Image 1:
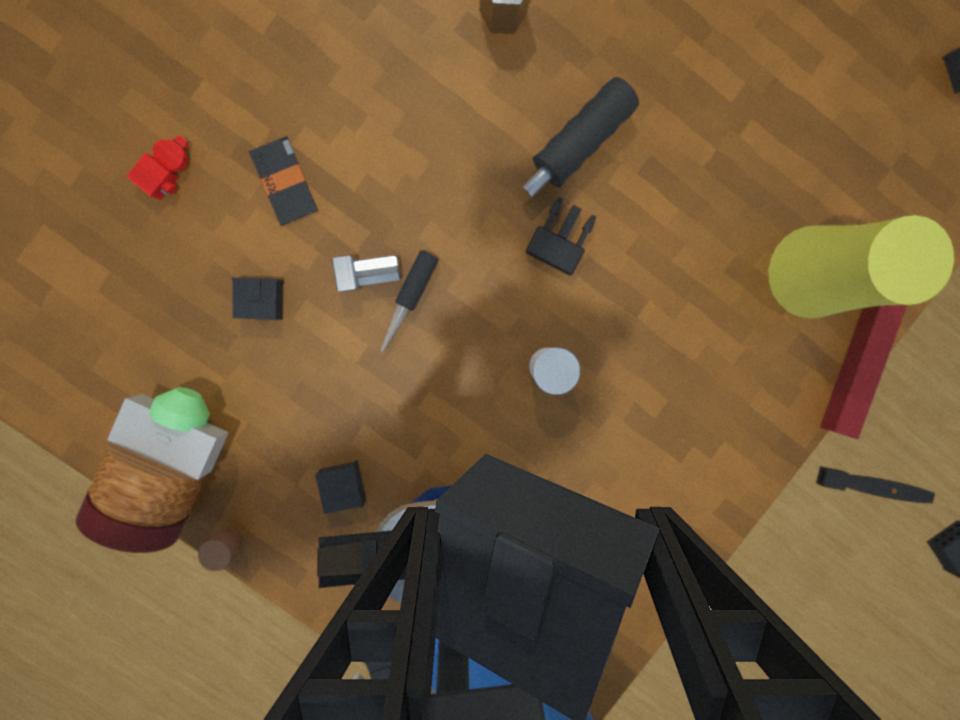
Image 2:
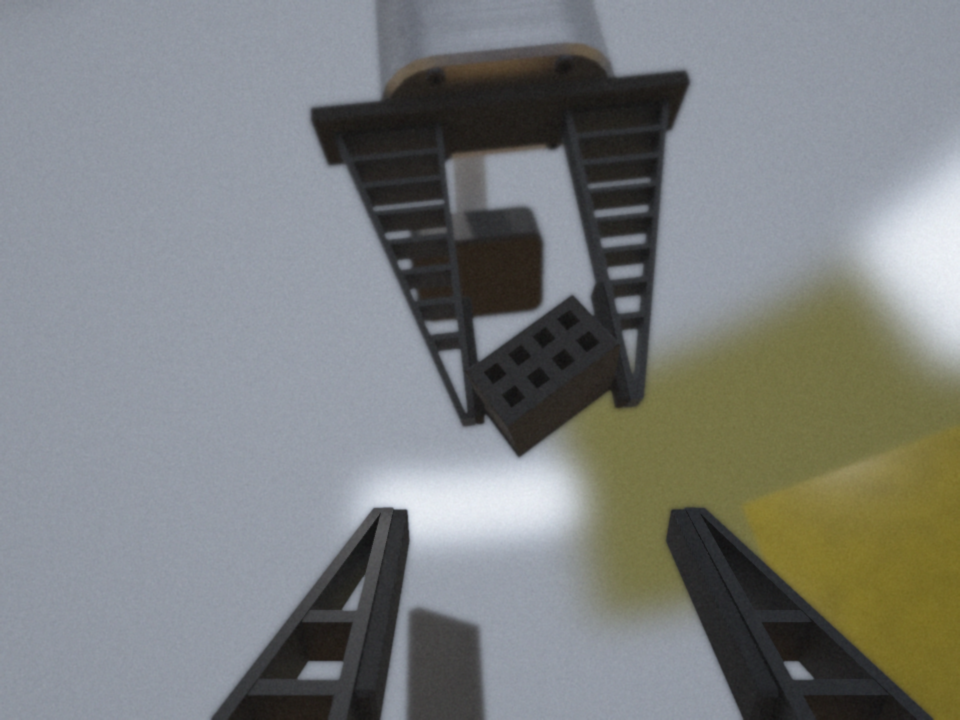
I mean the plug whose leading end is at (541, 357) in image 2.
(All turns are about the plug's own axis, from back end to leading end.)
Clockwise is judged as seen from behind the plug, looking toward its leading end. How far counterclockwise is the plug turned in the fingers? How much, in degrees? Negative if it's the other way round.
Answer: -28
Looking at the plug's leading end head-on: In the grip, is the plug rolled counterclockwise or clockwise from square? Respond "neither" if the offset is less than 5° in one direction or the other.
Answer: counterclockwise
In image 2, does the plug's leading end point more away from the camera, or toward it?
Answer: toward
